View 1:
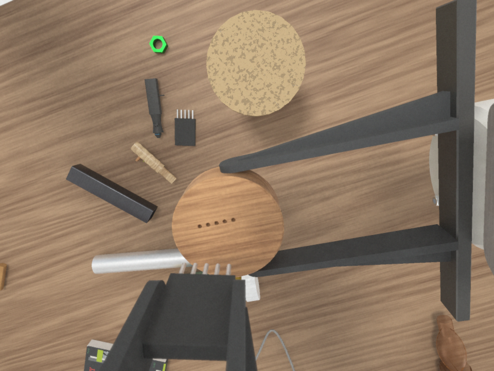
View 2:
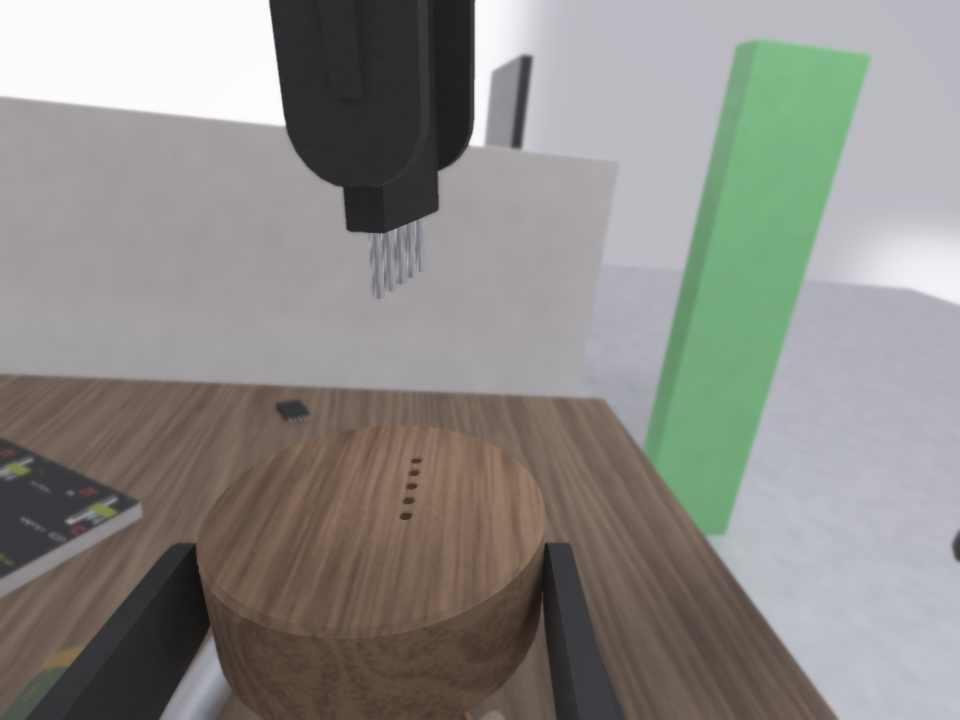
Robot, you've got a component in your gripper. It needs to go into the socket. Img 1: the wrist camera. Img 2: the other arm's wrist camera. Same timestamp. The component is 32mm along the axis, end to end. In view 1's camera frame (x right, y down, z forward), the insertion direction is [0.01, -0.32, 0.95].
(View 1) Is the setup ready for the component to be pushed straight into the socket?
Not yet. Roll the component 14° anticlockwise, as seen from its back end. Then push it straight in.

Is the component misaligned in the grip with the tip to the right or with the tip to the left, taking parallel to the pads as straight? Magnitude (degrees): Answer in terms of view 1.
0°

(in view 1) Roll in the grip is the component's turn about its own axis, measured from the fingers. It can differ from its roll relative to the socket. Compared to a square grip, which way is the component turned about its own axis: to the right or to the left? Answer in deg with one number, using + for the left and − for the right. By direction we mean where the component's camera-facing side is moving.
-3
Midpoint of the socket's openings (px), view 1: [216, 223]
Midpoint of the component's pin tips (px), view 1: [206, 265]
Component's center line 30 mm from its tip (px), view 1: [188, 343]
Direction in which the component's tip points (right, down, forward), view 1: [0.01, -0.32, 0.95]
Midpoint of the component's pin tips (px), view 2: [401, 282]
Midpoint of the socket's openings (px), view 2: [411, 485]
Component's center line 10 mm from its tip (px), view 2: [396, 200]
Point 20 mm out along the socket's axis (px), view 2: [404, 355]
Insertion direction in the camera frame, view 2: [0.00, 0.93, 0.37]
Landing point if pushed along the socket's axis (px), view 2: [411, 485]
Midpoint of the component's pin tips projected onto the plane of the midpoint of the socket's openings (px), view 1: [216, 223]

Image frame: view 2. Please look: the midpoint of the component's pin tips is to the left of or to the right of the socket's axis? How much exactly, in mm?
0 mm

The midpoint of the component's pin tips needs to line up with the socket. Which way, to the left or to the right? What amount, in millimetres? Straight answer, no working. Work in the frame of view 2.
0 mm
